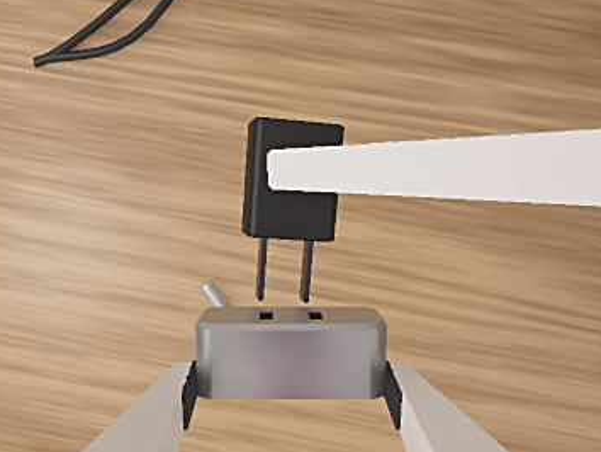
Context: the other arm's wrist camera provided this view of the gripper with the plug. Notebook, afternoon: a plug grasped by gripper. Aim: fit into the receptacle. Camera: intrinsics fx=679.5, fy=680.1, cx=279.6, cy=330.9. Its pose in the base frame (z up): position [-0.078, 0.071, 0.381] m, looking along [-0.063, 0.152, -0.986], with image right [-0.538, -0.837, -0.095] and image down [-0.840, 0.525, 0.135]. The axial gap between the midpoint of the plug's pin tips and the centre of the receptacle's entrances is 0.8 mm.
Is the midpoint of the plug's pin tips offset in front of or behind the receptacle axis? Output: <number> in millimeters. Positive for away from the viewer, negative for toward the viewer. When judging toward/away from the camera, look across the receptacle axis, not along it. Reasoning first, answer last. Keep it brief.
Tip at (281, 300), receptacle at (290, 315)
Gap along the axis ≈ 0.8 mm
Pushed straight in, it lands at (281, 303)
Its miss has a component of 12.6 px away from the viewer
Scale that way ≈ 0.83 px/mm
Offset = 12.6 / 0.83 = 15.2 mm
=> 15.2

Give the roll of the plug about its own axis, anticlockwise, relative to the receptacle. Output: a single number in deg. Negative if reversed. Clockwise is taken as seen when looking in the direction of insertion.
9

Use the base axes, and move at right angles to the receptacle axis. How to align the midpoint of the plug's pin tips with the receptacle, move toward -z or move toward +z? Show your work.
Move to the right ≈ 2.5 mm, along [-0.54, -0.84, -0.09]
Move away from the viewer ≈ -15.2 mm, along [0.15, 0.01, -0.99]
z: 2.5 × -0.09 + -15.2 × -0.99 = 14.8 mm
=> +z

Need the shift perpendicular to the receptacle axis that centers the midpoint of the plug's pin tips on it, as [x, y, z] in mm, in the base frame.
[-3.6, -2.1, 14.8]

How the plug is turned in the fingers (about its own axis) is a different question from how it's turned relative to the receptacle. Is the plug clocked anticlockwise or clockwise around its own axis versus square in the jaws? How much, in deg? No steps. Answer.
Anticlockwise, 24°

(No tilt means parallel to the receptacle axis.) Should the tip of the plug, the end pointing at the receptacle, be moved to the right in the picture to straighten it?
Yes

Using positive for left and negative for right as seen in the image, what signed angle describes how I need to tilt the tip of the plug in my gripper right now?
-4°

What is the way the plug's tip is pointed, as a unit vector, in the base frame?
[-0.79, 0.61, -0.06]

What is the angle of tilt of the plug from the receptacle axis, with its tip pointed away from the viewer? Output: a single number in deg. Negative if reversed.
-3

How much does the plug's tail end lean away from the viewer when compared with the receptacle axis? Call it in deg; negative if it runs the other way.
3
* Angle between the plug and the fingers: 86°
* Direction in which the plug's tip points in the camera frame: [-0.08, 0.98, 0.20]
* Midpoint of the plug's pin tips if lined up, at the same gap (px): (290, 312)
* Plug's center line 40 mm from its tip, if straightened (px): (281, 152)
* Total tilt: 5°
